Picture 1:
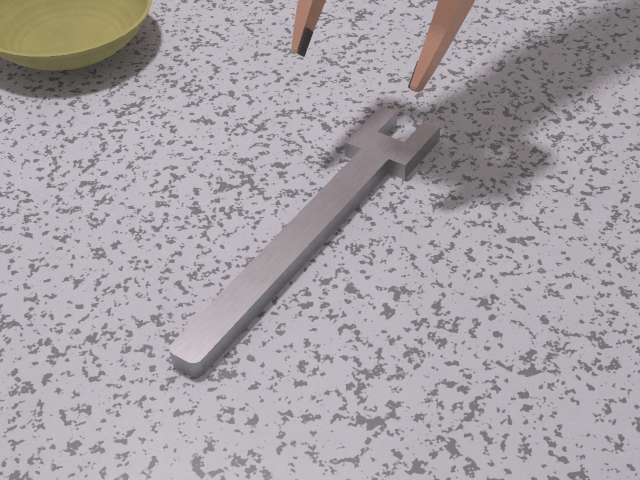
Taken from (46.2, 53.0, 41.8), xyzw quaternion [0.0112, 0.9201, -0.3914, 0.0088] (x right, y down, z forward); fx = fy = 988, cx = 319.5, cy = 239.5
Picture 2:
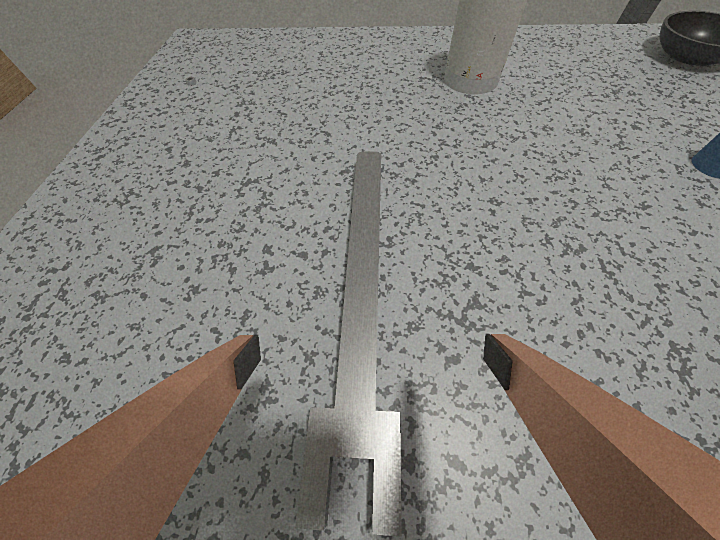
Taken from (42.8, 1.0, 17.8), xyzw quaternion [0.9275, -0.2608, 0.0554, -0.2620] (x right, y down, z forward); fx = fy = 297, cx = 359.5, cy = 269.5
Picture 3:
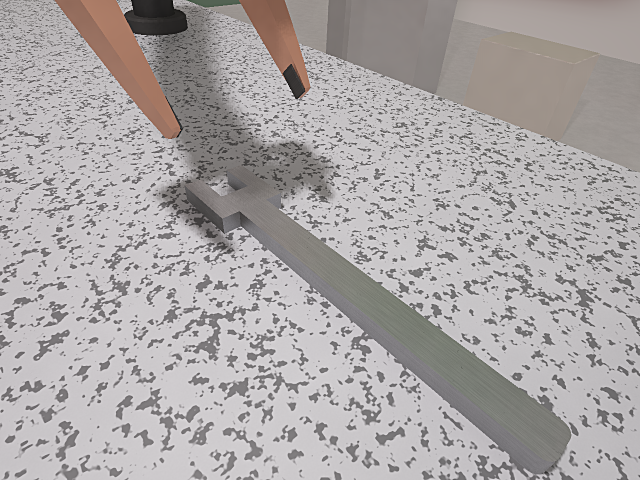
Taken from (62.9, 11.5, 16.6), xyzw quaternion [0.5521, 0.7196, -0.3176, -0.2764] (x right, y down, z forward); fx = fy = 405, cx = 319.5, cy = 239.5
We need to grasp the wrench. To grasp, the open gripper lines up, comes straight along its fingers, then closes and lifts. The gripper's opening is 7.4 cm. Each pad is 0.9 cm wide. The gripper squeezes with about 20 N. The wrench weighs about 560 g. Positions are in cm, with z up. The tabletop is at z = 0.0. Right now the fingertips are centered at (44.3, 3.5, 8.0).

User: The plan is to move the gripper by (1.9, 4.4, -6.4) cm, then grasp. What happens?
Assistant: The fingers miss it, and close on air.
